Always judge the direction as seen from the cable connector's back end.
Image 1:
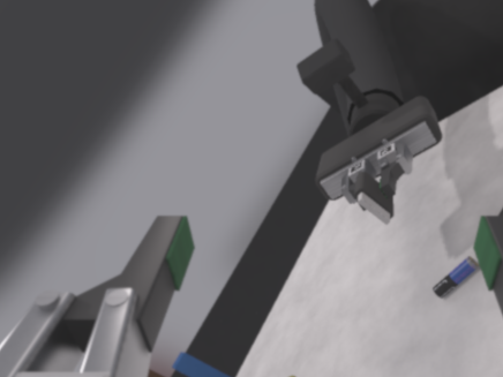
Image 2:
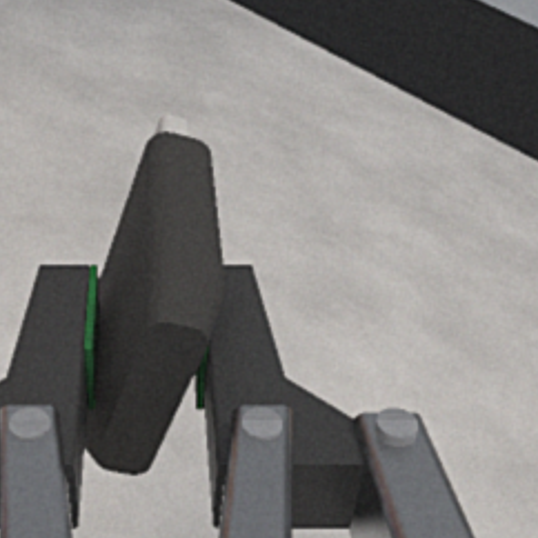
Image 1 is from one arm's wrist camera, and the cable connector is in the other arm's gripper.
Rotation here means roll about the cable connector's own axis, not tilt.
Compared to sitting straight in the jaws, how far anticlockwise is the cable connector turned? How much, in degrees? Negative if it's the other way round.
-17
